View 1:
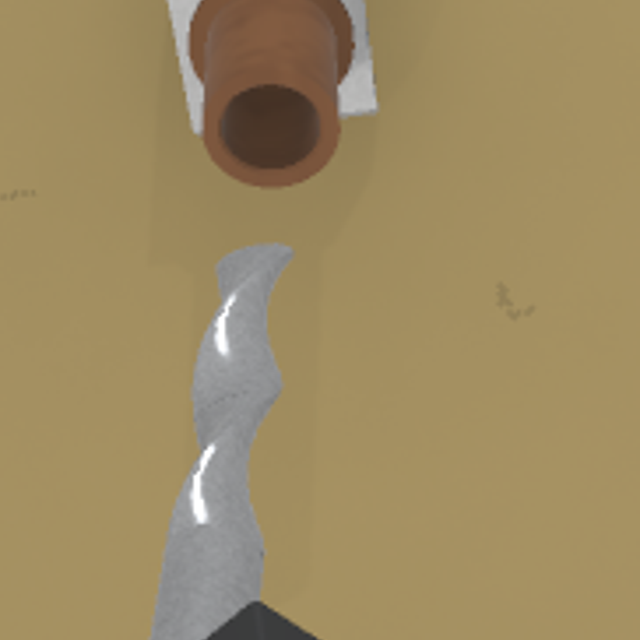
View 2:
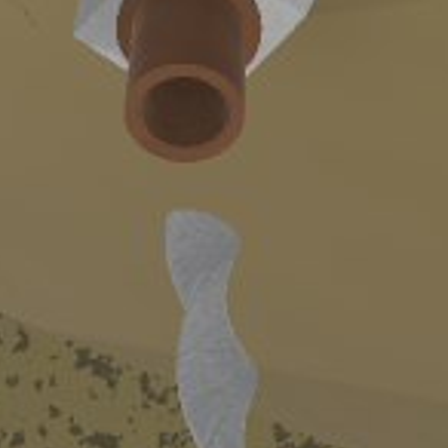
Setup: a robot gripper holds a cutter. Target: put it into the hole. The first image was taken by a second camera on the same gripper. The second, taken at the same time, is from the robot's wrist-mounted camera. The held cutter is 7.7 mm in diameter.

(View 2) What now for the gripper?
Tilt the cutter's rear end 6 degrees left, pivoting on its leading end. Move the cutter 2 mm left. Then slide it straight in.
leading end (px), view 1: (254, 260)
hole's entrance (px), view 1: (270, 129)
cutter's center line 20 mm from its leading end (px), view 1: (234, 408)
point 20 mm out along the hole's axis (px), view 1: (270, 242)
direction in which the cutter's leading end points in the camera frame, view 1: [0.11, -0.53, 0.84]
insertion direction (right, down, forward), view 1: [0.03, -0.48, 0.88]
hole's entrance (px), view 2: (184, 114)
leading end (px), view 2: (200, 225)
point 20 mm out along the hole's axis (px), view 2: (178, 223)
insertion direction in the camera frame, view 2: [0.00, -0.54, 0.84]
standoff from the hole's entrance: 20 mm
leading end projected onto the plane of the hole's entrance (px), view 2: (204, 113)
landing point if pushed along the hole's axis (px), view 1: (256, 144)
